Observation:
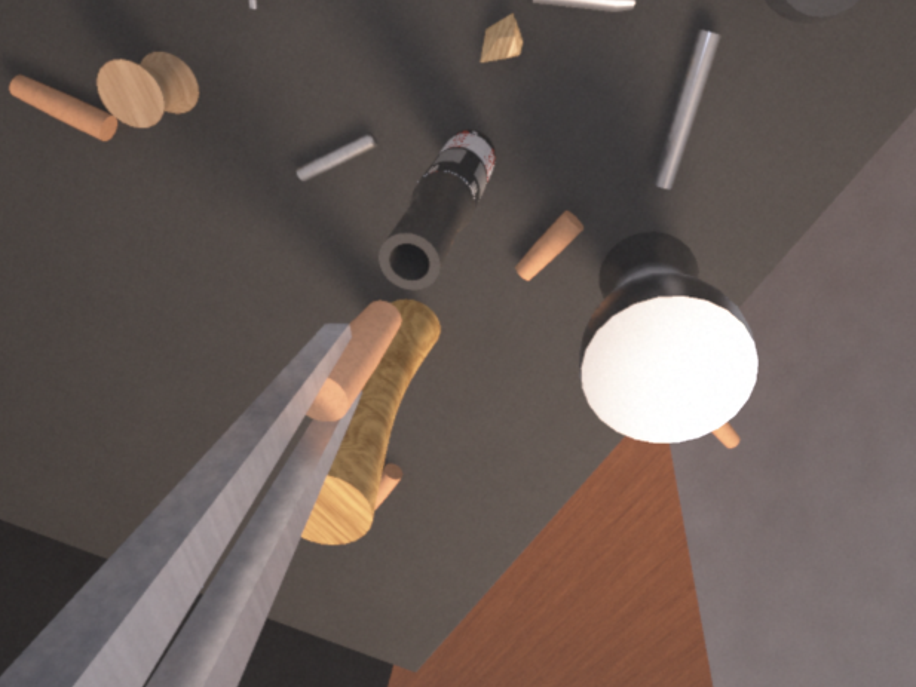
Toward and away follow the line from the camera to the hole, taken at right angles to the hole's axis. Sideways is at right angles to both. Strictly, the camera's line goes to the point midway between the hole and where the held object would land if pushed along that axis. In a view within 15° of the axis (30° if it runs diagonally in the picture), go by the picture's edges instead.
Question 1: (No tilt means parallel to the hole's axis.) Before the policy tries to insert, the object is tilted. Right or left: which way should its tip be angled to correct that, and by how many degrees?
Left, 5 degrees

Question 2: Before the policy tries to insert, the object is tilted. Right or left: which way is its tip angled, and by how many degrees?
Right, 5 degrees

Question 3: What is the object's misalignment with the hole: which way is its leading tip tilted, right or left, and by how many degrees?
Right, 5 degrees

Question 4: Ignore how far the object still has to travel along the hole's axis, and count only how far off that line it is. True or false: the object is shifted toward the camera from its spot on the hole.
False

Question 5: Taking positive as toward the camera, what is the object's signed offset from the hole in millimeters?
-3.0 mm
